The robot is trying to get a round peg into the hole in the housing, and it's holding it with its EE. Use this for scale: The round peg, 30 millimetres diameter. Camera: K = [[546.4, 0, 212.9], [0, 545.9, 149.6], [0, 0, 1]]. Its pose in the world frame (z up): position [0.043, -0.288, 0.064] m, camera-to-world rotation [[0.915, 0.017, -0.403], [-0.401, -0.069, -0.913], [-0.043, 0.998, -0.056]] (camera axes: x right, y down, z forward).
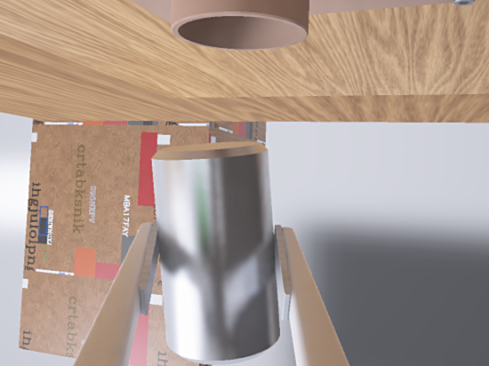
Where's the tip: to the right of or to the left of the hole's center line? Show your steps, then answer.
Tip at (209, 146), hole at (239, 34)
Gap along the axis ≈ 27.7 mm
Pushed straight in, it lands at (214, 40)
Its miss has a component of 24.7 px to the left
Scale that way ≈ 3.92 px/mm
Offset = 24.7 / 3.92 = 6.3 mm
So: left
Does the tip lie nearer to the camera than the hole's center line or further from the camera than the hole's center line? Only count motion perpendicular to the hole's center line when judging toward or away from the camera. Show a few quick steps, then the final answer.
Tip at (209, 146), hole at (239, 34)
Gap along the axis ≈ 27.7 mm
Pushed straight in, it lands at (214, 40)
Its miss has a component of 6.9 px further from the camera
Scale that way ≈ 1.03 px/mm
Offset = 6.9 / 1.03 = 6.7 mm
So: further
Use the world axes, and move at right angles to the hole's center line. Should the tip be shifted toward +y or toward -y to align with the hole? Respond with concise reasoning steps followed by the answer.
Move to the right ≈ 6.3 mm, along [0.92, -0.39, 0.00]
Move further from the camera ≈ -6.7 mm, along [-0.39, -0.92, 0.00]
y: 6.3 × -0.39 + -6.7 × -0.92 = 3.7 mm
So: +y
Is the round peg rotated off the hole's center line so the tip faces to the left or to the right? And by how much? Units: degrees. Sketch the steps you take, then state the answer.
Tip at (209, 146)
50 mm back along its center line: (223, 333)
If it were straight, that would be at (200, 342)
The difference has a component of 22.0 px to the right
At about 3.86 px/mm, that's 22.0 / 3.86 = 5.7 mm
Its tail end leans asin(5.7 / 50) = 7° that way, so its tip points to the left
So: 7° left
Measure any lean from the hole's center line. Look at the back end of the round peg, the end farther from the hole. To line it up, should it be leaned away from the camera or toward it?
Toward it
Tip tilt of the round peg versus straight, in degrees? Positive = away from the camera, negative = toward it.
-8°
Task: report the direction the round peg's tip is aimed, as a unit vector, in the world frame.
[-0.05, 0.16, -0.98]
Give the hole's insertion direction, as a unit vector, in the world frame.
[0.00, 0.00, -1.00]
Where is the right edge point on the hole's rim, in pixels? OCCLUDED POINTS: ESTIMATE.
(300, 36)
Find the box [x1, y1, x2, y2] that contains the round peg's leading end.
[158, 141, 260, 151]
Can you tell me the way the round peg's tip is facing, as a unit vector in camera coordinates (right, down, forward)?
[-0.07, -0.99, -0.07]
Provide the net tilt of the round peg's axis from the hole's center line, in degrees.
10
